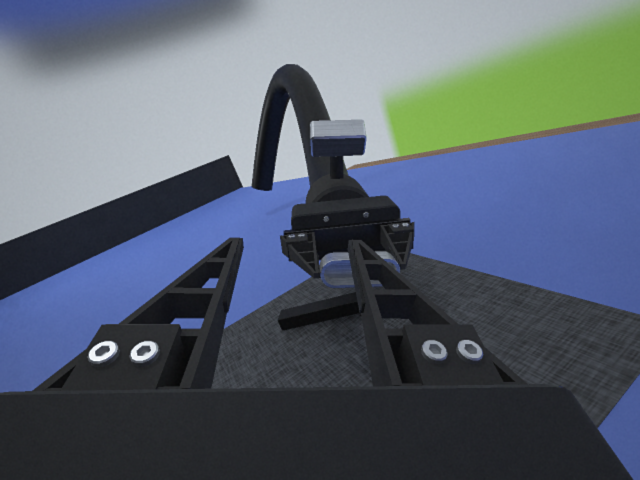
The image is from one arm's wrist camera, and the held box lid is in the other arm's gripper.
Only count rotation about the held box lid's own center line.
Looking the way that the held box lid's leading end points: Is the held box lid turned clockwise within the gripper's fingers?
no
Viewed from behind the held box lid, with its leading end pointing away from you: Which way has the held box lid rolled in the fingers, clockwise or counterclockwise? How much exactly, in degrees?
4.7° counterclockwise
